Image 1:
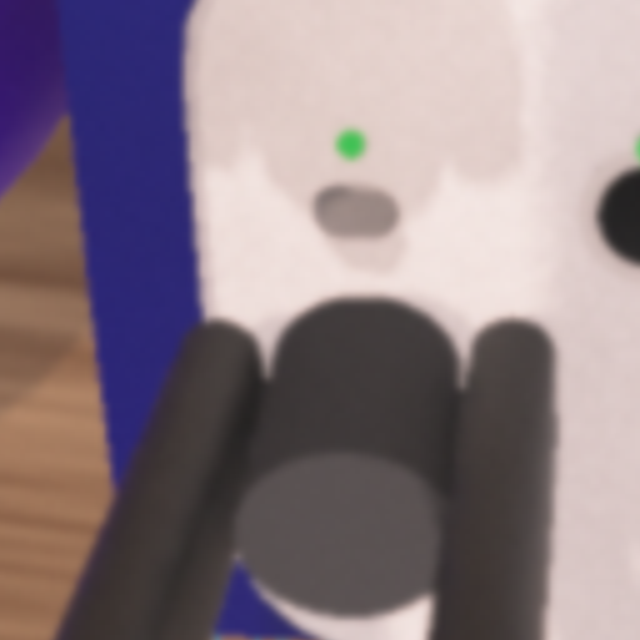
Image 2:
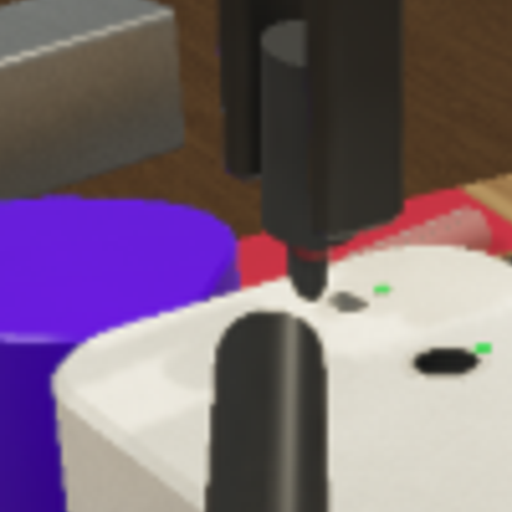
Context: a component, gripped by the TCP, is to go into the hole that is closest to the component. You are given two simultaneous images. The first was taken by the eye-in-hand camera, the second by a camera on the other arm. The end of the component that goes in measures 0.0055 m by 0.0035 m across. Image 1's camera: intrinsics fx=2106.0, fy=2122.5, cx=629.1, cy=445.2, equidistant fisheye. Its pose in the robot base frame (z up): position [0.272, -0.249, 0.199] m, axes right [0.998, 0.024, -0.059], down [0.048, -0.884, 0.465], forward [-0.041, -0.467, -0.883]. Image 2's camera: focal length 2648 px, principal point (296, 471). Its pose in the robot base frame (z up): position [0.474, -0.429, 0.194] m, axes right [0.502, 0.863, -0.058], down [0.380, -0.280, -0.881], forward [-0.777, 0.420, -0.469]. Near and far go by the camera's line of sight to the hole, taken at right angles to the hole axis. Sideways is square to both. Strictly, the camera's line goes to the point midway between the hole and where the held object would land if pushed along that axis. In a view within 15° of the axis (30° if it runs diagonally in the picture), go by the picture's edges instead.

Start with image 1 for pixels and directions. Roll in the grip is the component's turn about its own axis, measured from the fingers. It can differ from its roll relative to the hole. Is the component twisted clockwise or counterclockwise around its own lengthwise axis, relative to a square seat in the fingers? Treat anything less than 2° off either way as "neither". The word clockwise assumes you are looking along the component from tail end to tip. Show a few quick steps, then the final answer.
Across its tip, its midline runs from (342, 311) to (404, 315)
Square in the fingers, that would run from (342, 314) to (404, 312)
So it's rolled about 6° clockwise
Answer: Clockwise
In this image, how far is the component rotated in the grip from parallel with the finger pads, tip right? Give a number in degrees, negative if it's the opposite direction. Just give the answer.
-3
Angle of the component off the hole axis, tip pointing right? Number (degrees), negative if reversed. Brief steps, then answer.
Tip at (373, 313)
20 mm back along its center line: (355, 460)
If it were straight, that would be at (313, 463)
The difference has a component of 37.6 px right
At about 18.1 px/mm, that's 37.6 / 18.1 = 2.1 mm
Its tail end leans asin(2.1 / 20) = 6° that way, so its tip points left
Answer: -6
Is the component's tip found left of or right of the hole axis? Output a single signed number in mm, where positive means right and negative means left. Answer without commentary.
+3.7
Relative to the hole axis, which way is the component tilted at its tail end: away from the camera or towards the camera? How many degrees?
Towards, 3°
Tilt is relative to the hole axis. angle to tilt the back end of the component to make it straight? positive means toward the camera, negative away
-3°
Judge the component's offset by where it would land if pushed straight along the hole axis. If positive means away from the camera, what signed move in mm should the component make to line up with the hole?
-4.5 mm
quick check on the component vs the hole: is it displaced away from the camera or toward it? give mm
away from the camera, 4.5 mm
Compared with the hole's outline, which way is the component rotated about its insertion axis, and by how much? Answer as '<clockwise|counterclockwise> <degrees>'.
clockwise 6
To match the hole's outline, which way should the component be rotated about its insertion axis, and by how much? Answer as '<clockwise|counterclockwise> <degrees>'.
counterclockwise 6
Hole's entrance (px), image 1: (355, 211)
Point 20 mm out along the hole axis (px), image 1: (292, 345)
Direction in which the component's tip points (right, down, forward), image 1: [-0.06, -0.46, 0.89]
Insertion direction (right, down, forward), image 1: [0.06, -0.47, 0.88]
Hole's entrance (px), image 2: (346, 302)
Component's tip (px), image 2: (307, 292)
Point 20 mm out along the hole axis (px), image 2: (337, 127)
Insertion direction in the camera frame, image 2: [0.06, 0.88, 0.47]
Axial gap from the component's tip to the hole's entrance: 3.3 mm
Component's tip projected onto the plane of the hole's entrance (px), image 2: (309, 320)
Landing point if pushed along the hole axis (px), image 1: (381, 292)
